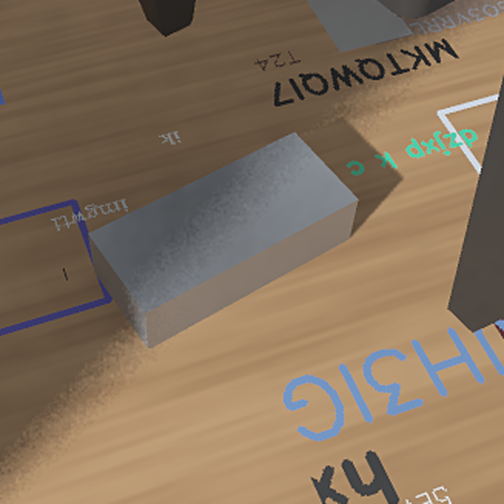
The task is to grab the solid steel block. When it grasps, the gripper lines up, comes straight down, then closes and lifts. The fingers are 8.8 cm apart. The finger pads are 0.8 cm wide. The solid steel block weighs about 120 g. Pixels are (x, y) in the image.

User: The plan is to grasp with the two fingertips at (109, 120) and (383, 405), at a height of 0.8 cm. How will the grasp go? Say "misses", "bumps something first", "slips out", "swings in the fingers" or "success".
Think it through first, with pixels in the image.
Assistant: Way in: clear.
The fingers overlap it by 0.6 cm from their tips.
Width at the pads: 2.2 cm
Once gripped, the pads press on it head-on.
Weight: about 120 g
Center of mass: (224, 236), 0.1 cm horizontally from the middle of where it's gripped
The pads can hold that.
Answer: success
